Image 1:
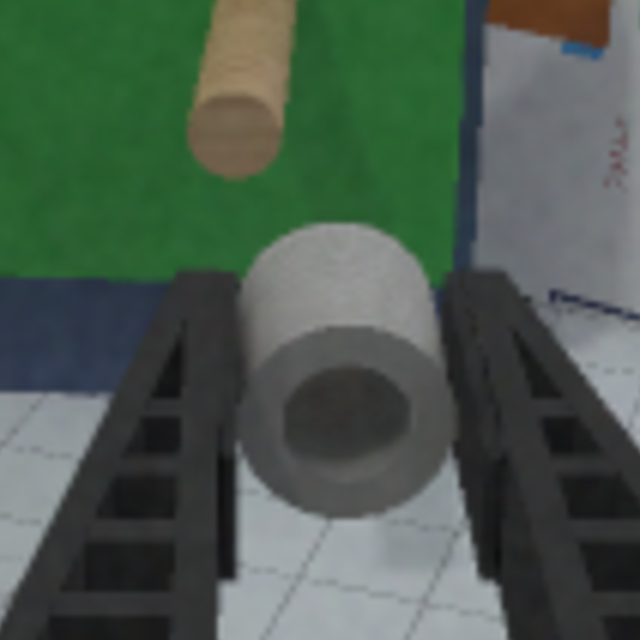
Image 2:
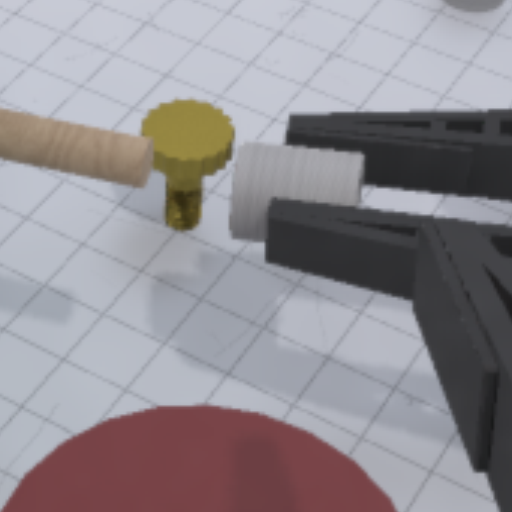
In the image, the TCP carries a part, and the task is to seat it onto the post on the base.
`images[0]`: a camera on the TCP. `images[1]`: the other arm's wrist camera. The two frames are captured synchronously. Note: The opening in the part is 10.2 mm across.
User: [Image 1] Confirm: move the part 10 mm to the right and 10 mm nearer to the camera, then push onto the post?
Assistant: No. That move goes the wrong way. Swing the part's back end 4 deg to the left and 4 deg further from the camera, pivoting on its leading end. Move the part 10 mm to the left and 10 mm nearer to the camera. Then push it straight on.
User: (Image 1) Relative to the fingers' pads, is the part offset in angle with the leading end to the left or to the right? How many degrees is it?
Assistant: 0 deg
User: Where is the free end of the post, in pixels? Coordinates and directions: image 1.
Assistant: (234, 135)
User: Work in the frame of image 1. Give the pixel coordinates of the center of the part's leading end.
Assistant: (334, 311)
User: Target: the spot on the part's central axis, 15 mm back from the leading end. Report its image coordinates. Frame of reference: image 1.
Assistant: (343, 390)
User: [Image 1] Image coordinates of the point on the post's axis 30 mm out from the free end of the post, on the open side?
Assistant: (209, 287)
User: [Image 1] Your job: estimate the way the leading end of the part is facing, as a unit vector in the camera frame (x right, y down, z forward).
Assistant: [0.00, -0.40, 0.92]
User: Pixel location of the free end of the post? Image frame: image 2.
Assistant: (147, 164)
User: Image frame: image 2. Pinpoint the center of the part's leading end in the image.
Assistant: (237, 190)
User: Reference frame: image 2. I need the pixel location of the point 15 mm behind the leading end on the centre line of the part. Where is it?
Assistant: (324, 200)
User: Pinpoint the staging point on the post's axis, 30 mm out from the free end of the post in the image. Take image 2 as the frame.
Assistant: (325, 200)
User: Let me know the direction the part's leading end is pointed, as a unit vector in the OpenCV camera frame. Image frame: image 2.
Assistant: [-0.97, -0.12, 0.20]
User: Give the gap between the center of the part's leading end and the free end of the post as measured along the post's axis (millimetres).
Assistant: 14
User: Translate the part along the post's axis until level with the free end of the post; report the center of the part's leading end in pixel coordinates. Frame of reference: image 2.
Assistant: (160, 174)
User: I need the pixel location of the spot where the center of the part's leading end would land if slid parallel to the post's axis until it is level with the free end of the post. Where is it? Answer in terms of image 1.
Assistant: (338, 242)
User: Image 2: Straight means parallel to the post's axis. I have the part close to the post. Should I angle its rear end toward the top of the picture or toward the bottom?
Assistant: Bottom
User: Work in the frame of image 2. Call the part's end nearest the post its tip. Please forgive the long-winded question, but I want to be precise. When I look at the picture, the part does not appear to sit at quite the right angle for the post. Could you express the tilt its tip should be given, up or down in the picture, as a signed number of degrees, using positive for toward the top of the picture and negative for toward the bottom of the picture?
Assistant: +5°
